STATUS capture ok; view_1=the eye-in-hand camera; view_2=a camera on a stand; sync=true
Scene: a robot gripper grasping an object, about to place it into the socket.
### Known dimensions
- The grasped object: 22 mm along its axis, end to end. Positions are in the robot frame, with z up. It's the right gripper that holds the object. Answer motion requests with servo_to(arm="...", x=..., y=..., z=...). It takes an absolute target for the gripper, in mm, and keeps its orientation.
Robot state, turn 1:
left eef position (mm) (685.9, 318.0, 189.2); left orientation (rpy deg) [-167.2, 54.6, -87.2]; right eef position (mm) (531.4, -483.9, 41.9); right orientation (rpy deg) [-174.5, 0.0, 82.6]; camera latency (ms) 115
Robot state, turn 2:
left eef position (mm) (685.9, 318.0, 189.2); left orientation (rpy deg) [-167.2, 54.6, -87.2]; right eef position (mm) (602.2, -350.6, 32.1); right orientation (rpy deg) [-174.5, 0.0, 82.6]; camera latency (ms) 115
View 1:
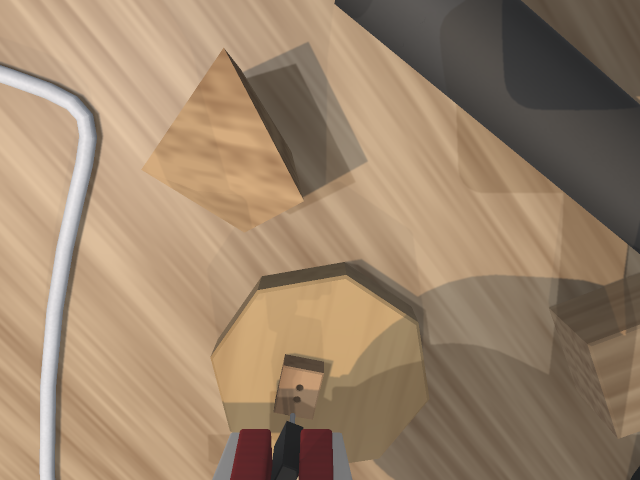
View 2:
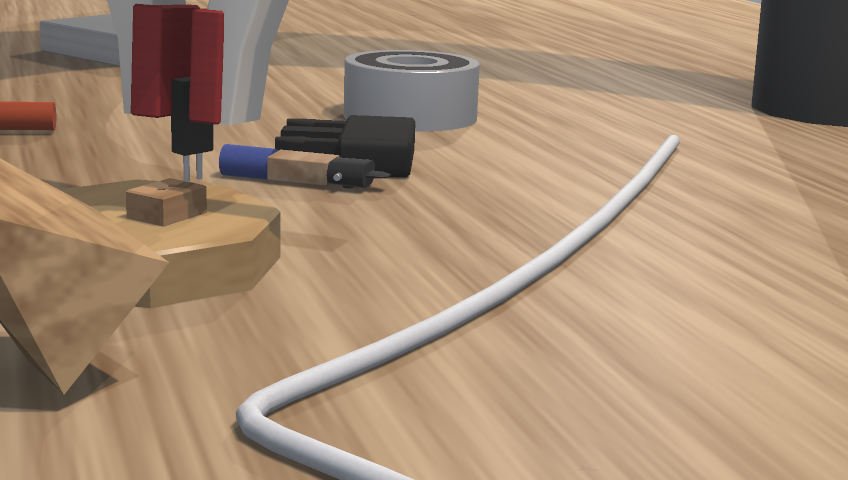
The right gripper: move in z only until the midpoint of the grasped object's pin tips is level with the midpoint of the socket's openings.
servo_to(arm="right", x=602.2, y=-350.6, z=31.9)
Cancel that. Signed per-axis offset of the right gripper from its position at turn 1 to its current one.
(70.8, 133.3, -9.8)
